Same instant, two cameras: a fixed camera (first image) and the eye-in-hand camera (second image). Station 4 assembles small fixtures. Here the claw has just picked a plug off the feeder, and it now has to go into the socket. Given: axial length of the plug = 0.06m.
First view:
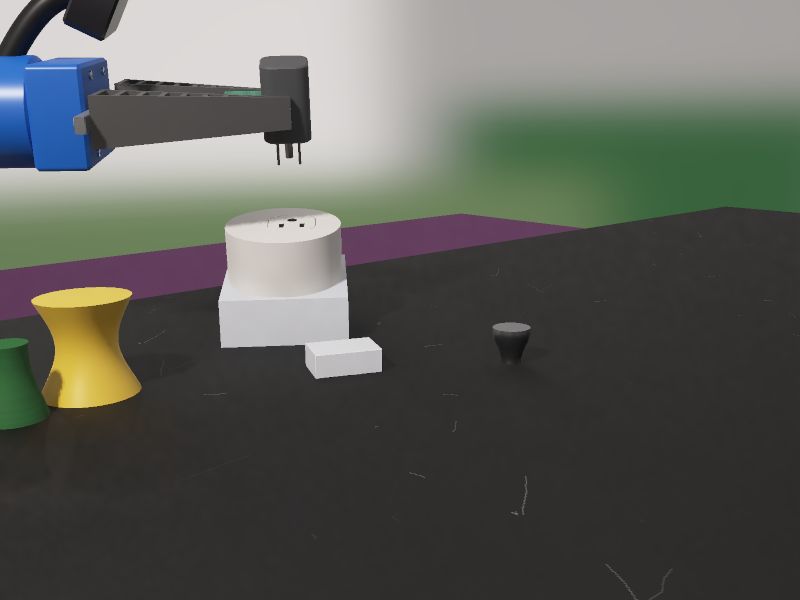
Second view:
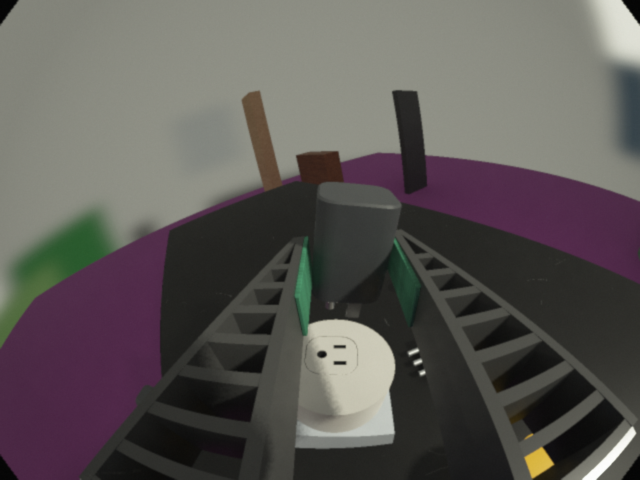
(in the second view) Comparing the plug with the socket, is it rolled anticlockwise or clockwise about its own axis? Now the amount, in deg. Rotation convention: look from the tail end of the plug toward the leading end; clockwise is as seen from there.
Anticlockwise, 2 degrees
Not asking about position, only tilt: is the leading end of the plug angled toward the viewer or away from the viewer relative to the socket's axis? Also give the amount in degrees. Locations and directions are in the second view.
0 degrees
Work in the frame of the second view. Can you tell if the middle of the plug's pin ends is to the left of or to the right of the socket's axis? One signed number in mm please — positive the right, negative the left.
+4.3
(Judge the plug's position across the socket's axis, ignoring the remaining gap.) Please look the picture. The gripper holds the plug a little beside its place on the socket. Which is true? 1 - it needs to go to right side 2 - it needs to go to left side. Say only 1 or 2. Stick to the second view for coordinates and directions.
2
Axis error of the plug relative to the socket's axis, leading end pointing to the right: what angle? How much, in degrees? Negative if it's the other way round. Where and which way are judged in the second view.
-5
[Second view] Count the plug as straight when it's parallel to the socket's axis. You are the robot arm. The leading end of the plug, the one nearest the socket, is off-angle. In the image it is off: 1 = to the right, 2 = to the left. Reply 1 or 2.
2
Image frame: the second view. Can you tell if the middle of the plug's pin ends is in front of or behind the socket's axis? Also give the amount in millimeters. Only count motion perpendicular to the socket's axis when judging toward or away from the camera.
Behind, 0.7 mm
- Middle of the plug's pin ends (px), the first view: (289, 160)
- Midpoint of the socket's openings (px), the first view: (291, 222)
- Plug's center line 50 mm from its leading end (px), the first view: (284, 78)
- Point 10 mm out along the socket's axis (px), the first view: (291, 207)
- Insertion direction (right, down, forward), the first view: [0.00, 0.92, 0.38]
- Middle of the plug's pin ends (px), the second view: (340, 307)
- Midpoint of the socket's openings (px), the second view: (331, 354)
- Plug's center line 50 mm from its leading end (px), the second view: (355, 215)
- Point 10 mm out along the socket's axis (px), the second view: (331, 344)
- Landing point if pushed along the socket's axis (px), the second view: (338, 353)
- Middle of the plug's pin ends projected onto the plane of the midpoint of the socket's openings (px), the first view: (292, 225)
